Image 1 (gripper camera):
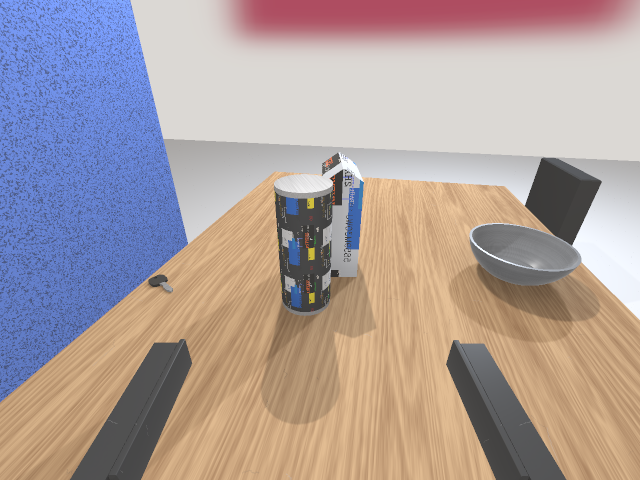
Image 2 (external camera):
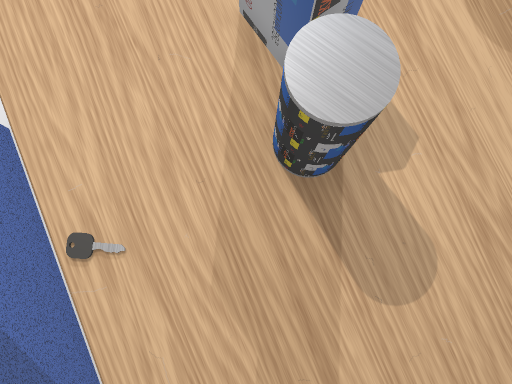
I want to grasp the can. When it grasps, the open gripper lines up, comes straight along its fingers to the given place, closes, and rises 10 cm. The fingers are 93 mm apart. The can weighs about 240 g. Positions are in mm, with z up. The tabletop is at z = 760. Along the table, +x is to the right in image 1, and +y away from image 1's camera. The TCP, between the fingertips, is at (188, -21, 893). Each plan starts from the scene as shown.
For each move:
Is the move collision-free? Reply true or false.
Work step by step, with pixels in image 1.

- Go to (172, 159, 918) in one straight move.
Path of the gripper's tip: (319, 351) to (300, 158)
Height above the table: 133 mm to 158 mm
Nothing is in the way.
Answer: true

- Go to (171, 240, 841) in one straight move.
Path of the gripper's tip: (319, 351) to (305, 205)
Height above the table: 133 mm to 81 mm
After 236 mm, a finger hits the carton at (348, 206).
Answer: false

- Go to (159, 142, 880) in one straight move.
Path of the gripper's tip: (319, 351) to (286, 207)
Height above the table: 133 mm to 120 mm
Nothing is in the way.
Answer: true

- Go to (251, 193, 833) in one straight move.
Path of the gripper's tip: (319, 351) to (378, 229)
Height above the table: 133 mm to 73 mm
After 176 mm, a finger hits the can at (312, 236).
Answer: false

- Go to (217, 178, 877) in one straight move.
Path of the gripper's tip: (319, 351) to (350, 196)
Height above the table: 133 mm to 117 mm
After 166 mm, a finger hits the can at (292, 201).
Answer: false
